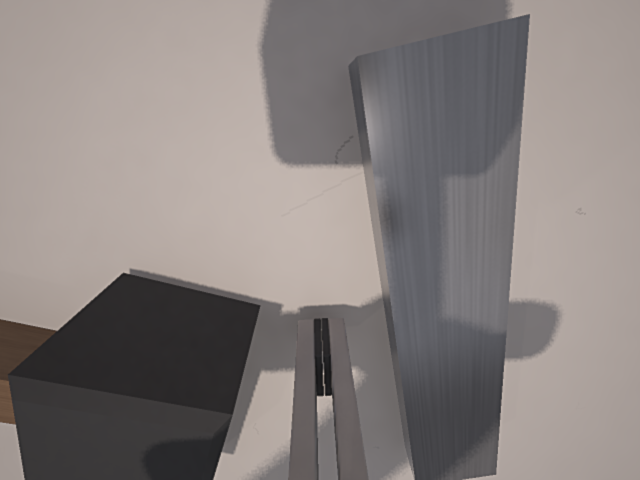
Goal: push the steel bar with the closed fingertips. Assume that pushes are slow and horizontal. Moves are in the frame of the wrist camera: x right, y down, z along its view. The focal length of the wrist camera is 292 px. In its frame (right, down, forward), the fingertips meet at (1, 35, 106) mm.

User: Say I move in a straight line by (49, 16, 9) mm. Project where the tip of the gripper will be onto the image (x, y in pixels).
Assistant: (446, 370)

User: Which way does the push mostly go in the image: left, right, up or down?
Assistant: right

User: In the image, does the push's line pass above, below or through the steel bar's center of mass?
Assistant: Below it

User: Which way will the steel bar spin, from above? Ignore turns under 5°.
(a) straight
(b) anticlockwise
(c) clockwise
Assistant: b

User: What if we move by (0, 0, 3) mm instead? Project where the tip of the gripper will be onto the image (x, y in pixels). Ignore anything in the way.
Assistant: (321, 334)
